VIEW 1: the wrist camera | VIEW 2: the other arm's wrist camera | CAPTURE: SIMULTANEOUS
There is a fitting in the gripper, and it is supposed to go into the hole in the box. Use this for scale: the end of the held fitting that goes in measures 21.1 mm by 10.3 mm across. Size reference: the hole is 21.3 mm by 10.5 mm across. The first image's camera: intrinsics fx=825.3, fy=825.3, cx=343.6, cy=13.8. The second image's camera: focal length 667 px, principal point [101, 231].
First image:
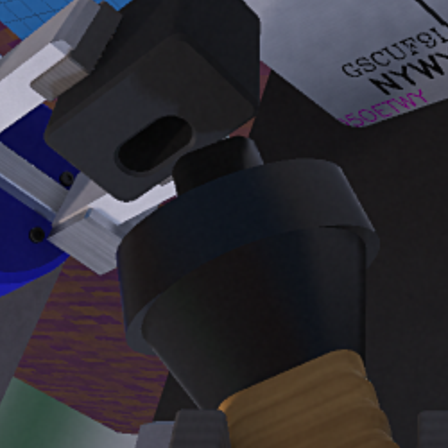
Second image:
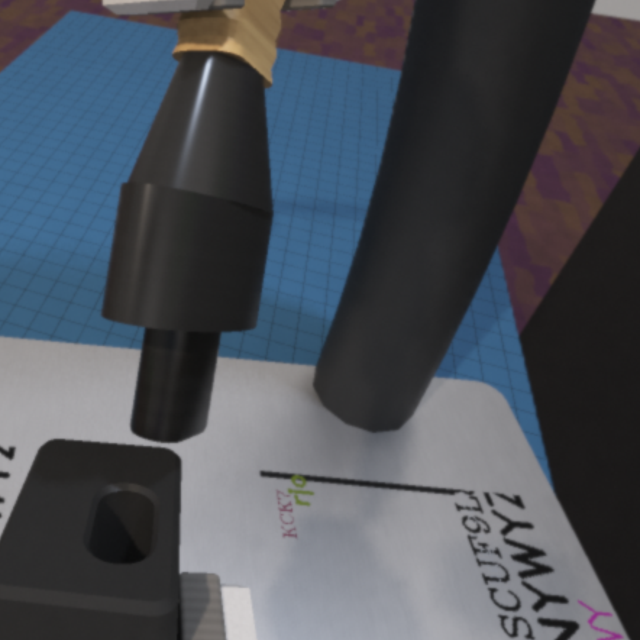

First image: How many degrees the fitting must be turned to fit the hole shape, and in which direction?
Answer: 26° counterclockwise
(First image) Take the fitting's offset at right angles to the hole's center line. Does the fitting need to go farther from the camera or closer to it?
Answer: Farther from the camera, by 5.9 mm.
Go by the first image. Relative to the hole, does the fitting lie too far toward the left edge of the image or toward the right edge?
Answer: It lies too far toward the right edge.
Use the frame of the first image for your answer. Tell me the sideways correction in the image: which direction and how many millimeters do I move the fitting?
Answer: Left, 14.7 mm
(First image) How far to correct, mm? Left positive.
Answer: 14.7 mm
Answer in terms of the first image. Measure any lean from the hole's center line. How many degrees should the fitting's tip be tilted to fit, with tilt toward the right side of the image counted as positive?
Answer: 13°
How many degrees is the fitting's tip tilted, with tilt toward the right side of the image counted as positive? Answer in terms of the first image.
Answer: -13°
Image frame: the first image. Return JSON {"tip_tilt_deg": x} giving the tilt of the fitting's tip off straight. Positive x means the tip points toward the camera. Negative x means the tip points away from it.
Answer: {"tip_tilt_deg": -5}
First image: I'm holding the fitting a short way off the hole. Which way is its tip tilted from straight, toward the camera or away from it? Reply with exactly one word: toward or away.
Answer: away
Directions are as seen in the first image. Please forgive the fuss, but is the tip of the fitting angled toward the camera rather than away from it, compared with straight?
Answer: No
